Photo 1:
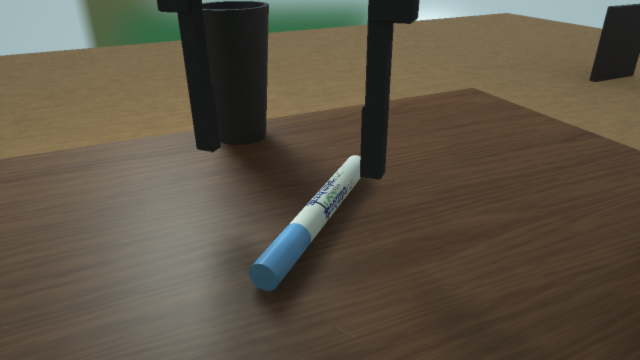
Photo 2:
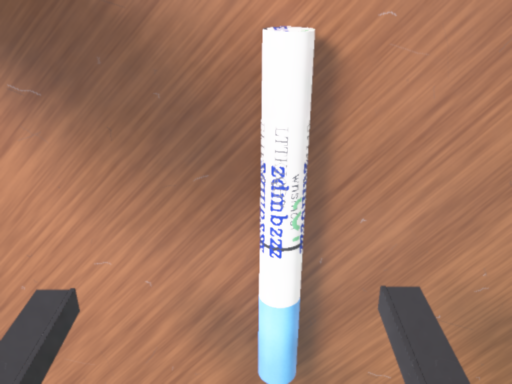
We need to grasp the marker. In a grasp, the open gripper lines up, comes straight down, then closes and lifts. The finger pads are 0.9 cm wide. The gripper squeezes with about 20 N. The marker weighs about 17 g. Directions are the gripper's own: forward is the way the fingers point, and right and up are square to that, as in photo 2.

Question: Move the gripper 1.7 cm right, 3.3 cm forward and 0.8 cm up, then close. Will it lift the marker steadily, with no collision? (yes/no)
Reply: yes

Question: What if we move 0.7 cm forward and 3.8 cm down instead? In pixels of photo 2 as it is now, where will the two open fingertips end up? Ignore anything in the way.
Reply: [102, 373] and [363, 372]

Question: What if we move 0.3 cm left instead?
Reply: [67, 299] and [368, 296]
